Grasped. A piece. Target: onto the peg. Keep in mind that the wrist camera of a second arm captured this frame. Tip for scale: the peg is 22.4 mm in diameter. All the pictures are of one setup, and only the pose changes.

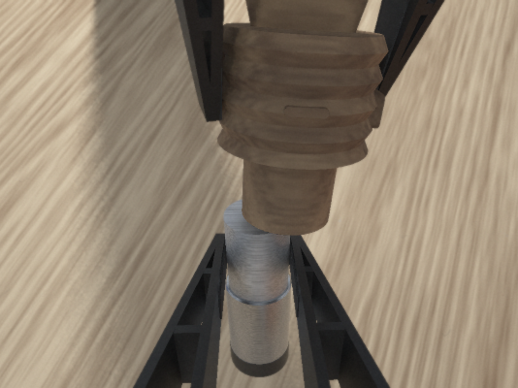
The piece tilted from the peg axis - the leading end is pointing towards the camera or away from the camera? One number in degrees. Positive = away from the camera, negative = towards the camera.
-6
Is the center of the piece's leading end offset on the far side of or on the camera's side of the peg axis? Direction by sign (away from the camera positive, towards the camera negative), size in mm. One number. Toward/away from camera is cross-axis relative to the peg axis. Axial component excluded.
-2.0
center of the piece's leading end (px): [285, 213]
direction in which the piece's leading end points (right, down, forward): [-0.06, 0.86, 0.51]
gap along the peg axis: 1.8 mm

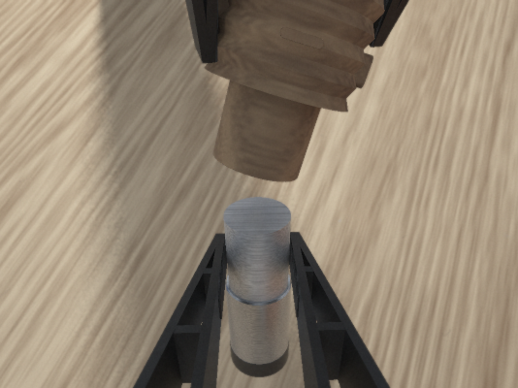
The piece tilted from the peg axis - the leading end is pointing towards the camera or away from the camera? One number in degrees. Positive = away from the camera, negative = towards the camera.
-11
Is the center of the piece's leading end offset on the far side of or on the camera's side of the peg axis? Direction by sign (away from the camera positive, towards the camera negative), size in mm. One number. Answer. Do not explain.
5.7
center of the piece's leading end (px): [255, 164]
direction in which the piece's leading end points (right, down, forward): [-0.27, 0.87, 0.41]
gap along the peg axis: 15.3 mm

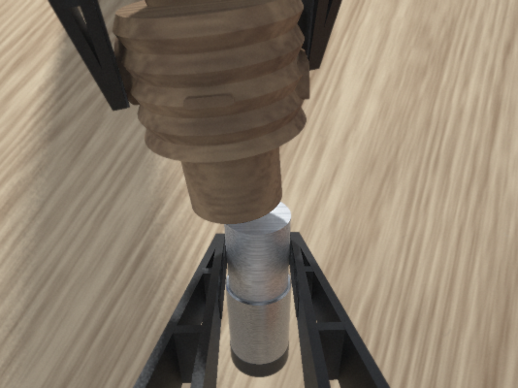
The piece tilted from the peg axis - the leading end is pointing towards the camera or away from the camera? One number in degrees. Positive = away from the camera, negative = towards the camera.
1
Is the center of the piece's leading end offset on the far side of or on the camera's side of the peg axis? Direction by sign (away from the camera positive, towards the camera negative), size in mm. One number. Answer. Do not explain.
-4.1
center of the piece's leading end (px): [236, 197]
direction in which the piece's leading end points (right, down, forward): [0.09, 0.78, 0.61]
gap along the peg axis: 9.3 mm

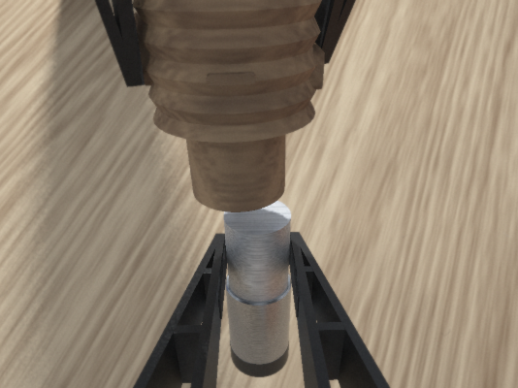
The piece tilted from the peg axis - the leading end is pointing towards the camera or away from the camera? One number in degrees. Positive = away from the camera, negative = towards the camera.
-1
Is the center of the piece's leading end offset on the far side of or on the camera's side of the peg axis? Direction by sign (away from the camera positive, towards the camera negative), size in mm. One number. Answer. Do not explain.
-2.8
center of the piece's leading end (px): [239, 188]
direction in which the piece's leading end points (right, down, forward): [0.02, 0.82, 0.57]
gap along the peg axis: 11.6 mm

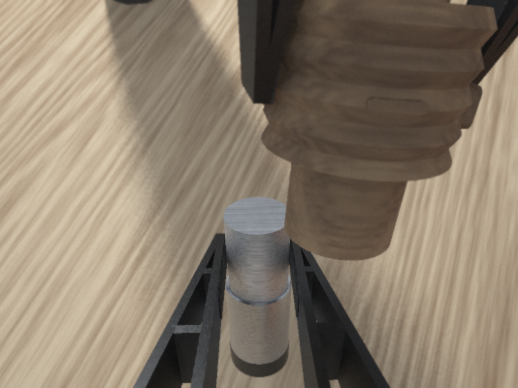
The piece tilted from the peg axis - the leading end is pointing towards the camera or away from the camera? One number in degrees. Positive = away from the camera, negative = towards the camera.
-6
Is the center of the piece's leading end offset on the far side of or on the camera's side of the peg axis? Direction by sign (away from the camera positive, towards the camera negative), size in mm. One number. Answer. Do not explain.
-21.8
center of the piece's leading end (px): [336, 230]
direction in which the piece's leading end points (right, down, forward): [-0.07, 0.86, 0.51]
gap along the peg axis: 10.4 mm

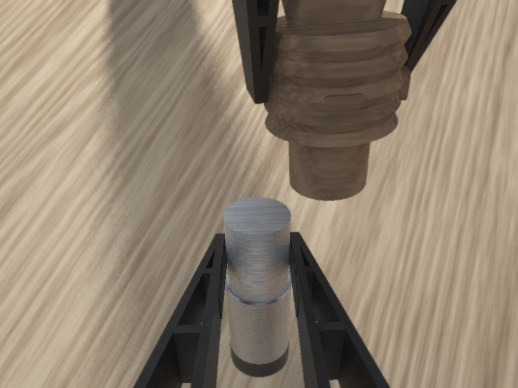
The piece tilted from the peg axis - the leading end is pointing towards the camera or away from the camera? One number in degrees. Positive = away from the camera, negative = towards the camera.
1
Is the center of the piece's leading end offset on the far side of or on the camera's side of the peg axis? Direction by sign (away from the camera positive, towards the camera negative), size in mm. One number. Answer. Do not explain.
23.2
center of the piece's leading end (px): [327, 180]
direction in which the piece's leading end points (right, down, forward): [0.06, 0.79, 0.61]
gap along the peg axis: 0.9 mm

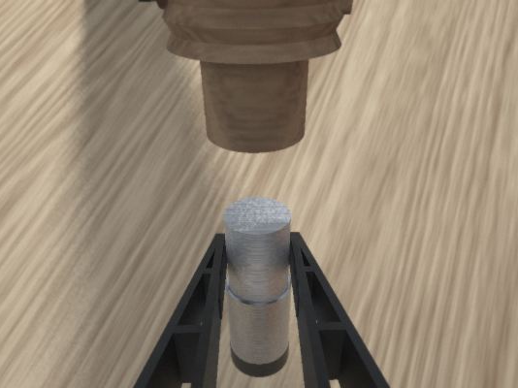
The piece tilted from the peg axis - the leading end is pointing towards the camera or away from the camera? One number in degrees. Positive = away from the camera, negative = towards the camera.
0
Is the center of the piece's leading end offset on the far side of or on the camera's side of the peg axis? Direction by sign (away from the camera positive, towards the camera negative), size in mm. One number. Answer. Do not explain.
0.0
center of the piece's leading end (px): [255, 132]
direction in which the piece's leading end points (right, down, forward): [0.01, 0.81, 0.59]
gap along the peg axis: 28.4 mm

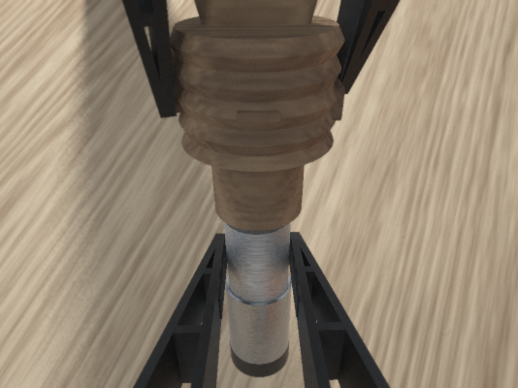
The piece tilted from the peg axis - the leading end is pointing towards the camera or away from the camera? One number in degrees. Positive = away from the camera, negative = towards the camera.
0
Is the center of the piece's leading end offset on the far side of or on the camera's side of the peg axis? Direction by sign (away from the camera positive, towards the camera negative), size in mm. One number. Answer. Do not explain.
0.1
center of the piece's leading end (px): [258, 206]
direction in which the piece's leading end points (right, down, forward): [0.01, 0.81, 0.59]
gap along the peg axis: 3.3 mm
